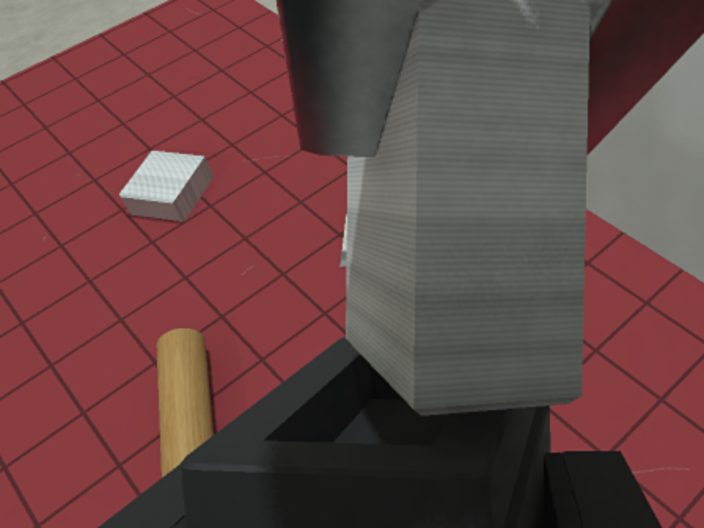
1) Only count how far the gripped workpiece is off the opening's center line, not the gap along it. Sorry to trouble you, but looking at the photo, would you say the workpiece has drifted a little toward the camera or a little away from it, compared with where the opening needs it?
toward
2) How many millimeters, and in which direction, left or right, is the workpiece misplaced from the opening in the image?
5 mm, right
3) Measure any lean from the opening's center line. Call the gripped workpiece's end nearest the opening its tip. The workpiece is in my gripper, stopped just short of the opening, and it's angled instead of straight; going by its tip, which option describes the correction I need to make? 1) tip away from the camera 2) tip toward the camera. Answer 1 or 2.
1
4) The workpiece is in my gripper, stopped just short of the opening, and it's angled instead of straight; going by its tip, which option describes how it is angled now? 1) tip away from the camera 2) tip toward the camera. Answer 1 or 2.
2
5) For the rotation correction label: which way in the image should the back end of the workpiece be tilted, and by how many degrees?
Left, 3°
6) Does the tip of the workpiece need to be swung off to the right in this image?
Yes.
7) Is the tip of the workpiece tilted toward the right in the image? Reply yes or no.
no
